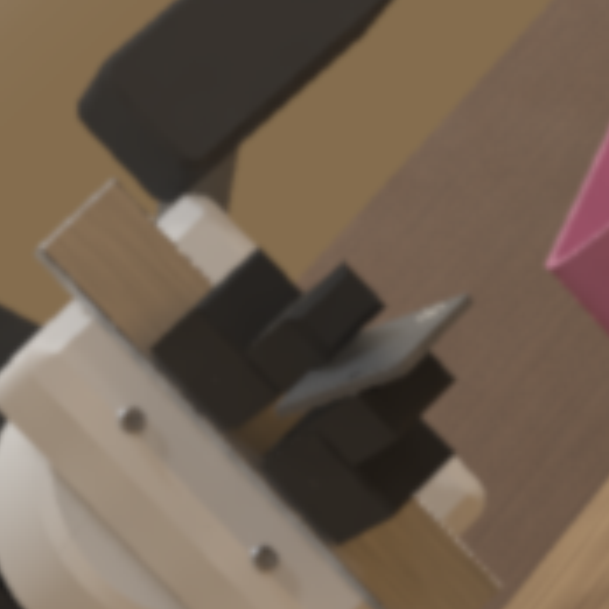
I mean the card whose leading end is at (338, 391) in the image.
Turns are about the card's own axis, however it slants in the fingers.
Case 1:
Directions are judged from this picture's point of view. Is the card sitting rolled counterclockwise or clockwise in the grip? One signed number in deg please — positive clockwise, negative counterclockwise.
19

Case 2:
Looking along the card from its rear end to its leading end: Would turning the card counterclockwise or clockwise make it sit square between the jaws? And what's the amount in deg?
Clockwise, 19 degrees

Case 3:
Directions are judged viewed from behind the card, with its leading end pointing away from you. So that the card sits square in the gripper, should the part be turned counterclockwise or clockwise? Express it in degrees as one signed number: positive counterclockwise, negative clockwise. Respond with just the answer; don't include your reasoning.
-19
